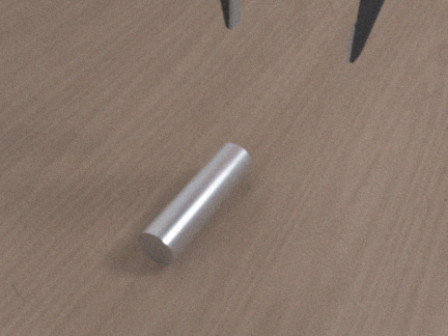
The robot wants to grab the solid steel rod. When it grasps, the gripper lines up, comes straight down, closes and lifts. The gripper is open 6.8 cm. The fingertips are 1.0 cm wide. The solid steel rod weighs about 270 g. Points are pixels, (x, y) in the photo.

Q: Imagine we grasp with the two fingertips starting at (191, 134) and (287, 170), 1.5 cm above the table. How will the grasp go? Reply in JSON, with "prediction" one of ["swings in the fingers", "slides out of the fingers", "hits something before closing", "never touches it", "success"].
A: {"prediction": "slides out of the fingers"}
